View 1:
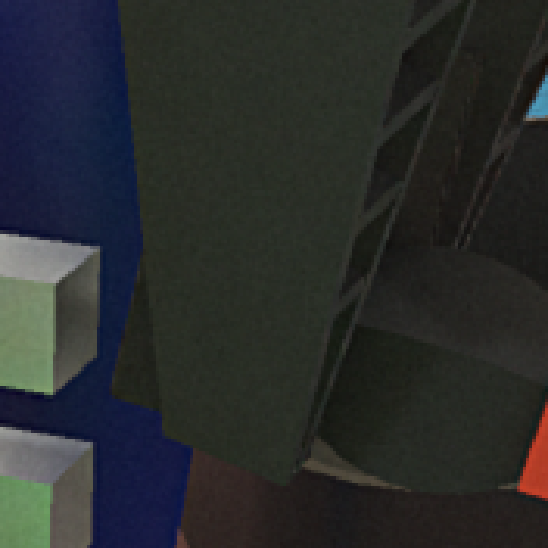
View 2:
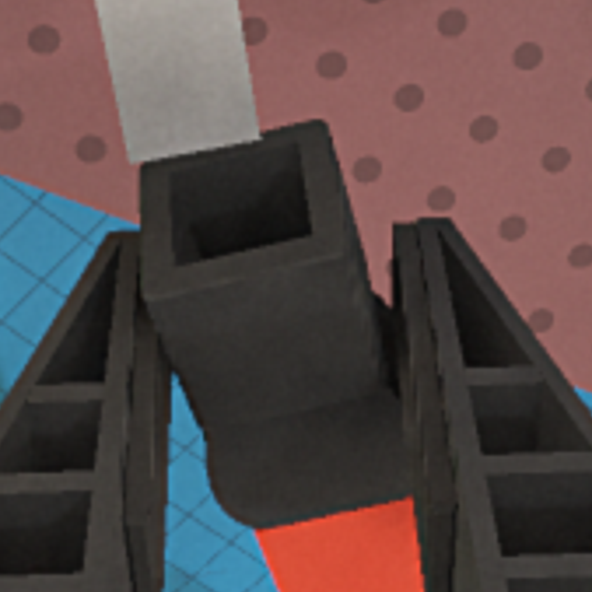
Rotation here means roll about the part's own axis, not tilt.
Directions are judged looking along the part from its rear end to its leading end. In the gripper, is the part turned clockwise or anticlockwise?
clockwise
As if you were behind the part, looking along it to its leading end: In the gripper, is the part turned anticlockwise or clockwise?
clockwise
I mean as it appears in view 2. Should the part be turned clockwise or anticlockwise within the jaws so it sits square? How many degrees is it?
clockwise, 3.7°
